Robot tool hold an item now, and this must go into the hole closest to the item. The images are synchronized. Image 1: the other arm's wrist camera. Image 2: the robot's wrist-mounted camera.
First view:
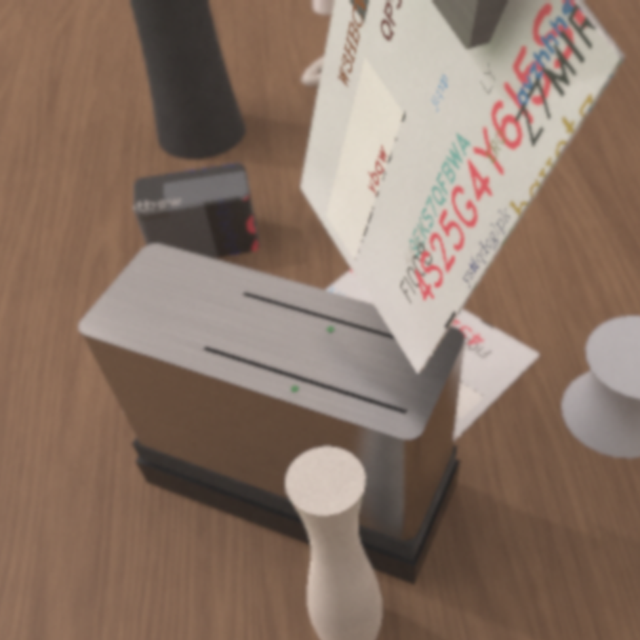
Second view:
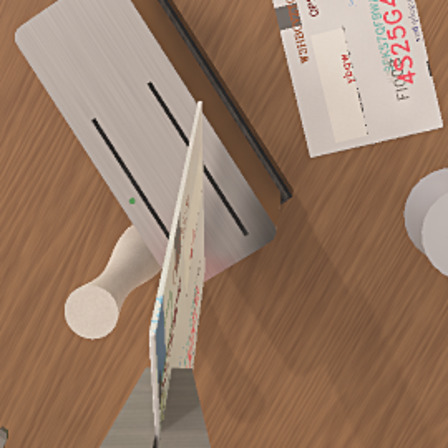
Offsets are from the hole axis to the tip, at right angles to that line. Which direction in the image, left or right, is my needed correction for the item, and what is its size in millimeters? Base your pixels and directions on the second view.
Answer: Left, 3.6 mm

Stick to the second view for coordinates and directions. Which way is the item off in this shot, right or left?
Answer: It's off to the right.

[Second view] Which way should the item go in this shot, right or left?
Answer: It should go left.

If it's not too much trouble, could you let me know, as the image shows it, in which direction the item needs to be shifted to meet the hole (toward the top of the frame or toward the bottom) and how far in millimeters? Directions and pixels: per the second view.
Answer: Toward the top of the frame, 6.2 mm

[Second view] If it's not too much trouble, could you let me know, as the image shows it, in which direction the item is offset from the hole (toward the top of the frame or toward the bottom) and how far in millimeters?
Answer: Toward the bottom of the frame, 6.2 mm

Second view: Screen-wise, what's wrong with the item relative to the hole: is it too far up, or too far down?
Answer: It's too far down on the screen.

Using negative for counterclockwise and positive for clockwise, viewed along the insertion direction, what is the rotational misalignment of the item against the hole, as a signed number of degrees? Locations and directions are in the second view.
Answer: +34°

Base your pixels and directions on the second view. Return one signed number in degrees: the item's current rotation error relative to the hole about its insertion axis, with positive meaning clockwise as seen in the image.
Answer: 34

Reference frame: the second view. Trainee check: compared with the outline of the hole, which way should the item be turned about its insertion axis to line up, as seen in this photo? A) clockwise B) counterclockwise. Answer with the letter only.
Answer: B

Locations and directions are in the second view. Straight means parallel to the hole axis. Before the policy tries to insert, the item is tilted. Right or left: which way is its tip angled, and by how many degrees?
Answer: Left, 4 degrees

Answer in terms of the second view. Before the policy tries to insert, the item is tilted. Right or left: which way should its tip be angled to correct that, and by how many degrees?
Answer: Right, 4 degrees

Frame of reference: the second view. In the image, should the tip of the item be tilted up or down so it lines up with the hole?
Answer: down

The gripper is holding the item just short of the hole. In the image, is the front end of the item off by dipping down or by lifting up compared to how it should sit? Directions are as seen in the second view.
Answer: up
